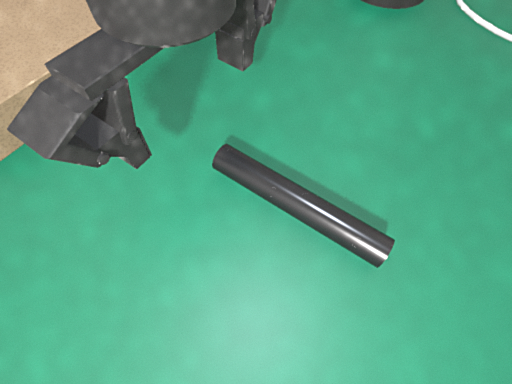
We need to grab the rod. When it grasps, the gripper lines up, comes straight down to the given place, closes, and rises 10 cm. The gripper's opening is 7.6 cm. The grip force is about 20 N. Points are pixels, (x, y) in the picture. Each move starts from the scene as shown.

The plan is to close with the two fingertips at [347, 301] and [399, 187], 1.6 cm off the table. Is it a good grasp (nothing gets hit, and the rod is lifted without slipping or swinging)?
No.

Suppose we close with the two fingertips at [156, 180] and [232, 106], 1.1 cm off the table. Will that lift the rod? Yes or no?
No

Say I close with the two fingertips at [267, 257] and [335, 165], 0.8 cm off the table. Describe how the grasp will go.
It's held firmly, and lifts cleanly.

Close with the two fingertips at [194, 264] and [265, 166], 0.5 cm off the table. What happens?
It's held firmly, and lifts cleanly.

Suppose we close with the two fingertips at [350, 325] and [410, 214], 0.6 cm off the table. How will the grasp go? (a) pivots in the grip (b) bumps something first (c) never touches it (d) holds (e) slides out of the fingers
d

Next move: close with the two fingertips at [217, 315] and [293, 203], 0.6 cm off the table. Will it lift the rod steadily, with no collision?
No

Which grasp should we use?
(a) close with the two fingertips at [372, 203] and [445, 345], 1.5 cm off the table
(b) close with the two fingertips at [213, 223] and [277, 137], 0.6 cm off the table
(b)

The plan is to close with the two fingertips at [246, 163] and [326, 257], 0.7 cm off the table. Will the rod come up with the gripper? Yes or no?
No

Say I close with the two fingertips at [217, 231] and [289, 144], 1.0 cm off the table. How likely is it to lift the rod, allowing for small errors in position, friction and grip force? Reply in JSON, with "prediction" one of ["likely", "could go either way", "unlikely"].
{"prediction": "could go either way"}
